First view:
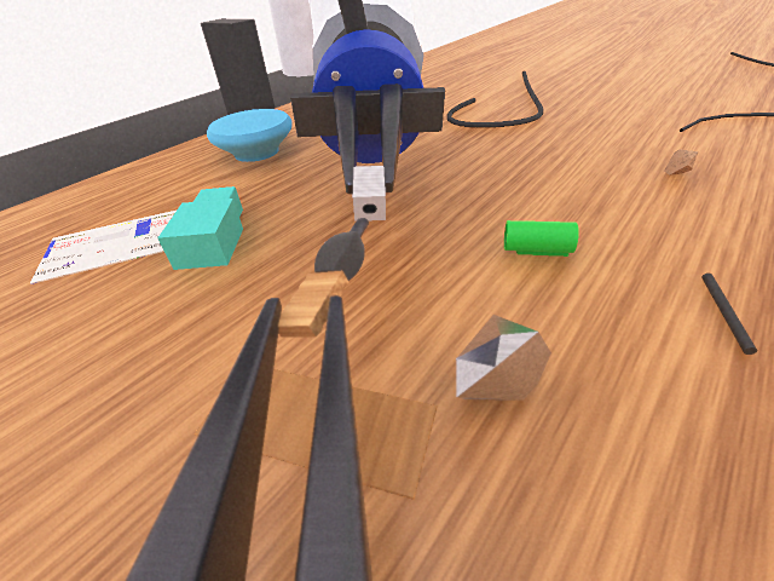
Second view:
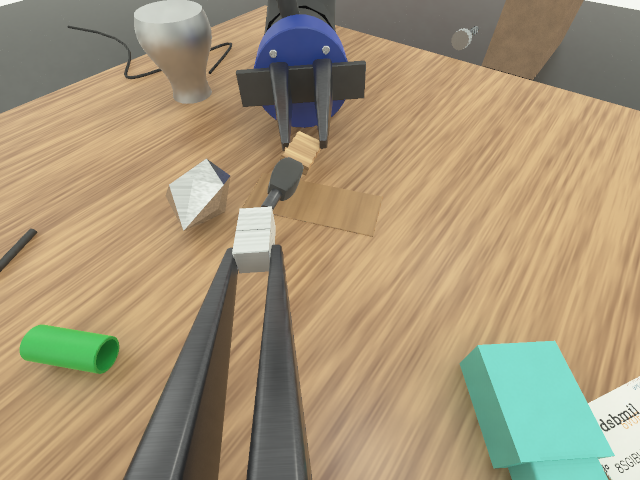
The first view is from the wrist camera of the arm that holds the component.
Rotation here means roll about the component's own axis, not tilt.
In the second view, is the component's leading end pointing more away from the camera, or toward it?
Toward

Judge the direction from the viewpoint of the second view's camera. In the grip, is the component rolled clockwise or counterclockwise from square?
Clockwise
